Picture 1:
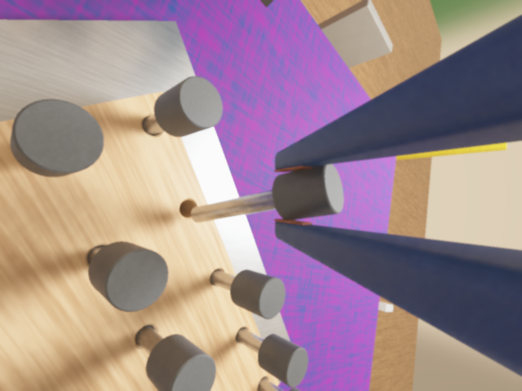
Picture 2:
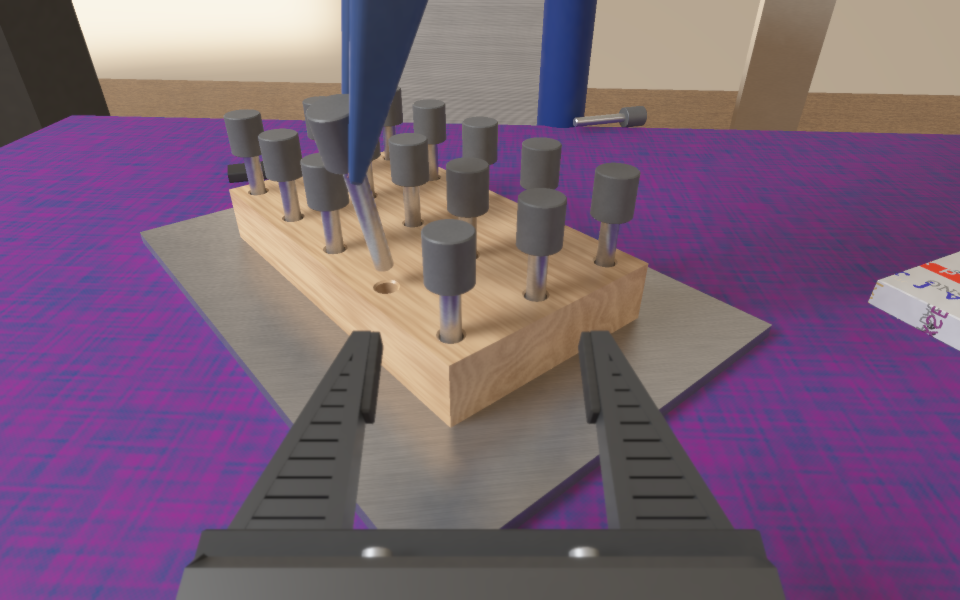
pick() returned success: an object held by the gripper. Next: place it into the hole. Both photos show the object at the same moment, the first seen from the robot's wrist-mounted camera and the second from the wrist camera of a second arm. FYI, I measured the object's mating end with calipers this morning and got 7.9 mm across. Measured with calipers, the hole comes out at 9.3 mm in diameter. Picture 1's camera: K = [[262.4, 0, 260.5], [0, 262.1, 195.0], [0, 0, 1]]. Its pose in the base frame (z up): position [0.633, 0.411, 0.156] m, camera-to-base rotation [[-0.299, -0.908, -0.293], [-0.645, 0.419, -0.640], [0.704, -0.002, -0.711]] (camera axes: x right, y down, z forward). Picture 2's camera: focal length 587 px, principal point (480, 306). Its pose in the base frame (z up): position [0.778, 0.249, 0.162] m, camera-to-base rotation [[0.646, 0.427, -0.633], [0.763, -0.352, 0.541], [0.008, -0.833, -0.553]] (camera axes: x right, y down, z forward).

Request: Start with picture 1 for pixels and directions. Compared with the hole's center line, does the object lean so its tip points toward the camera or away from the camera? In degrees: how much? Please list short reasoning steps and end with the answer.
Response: Tip at (196, 215)
50 mm back along its center line: (285, 197)
If it were straight, that would be at (271, 222)
The difference has a component of 14.8 px away from the camera
At about 1.82 px/mm, that's 14.8 / 1.82 = 8.1 mm
Its tail end leans asin(8.1 / 50) = 9° that way, so its tip points toward the camera
=> 9° toward
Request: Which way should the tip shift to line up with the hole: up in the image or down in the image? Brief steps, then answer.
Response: Tip at (196, 215), hole at (188, 208)
Gap along the axis ≈ 7.8 mm
Pushed straight in, it lands at (187, 214)
Its miss has a component of 5.5 px down in the image
Scale that way ≈ 1.98 px/mm
Offset = 5.5 / 1.98 = 2.8 mm
=> up
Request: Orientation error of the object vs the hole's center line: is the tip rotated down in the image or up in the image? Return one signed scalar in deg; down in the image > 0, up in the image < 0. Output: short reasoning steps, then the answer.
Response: Tip at (196, 215)
50 mm back along its center line: (285, 197)
If it were straight, that would be at (271, 222)
The difference has a component of 26.5 px up in the image
At about 2.75 px/mm, that's 26.5 / 2.75 = 9.6 mm
Its tail end leans asin(9.6 / 50) = 11° that way, so its tip points down in the image
=> +11
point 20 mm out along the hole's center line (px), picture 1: (210, 210)
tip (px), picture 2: (384, 266)
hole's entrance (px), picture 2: (386, 286)
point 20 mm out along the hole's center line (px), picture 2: (382, 242)
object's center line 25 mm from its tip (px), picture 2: (368, 217)
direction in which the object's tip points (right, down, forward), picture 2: [0.12, 0.69, 0.72]
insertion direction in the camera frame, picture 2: [-0.01, 0.83, 0.55]
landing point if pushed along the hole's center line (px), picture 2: (386, 283)
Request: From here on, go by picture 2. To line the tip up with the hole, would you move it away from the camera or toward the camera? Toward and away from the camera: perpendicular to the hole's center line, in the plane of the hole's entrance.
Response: toward
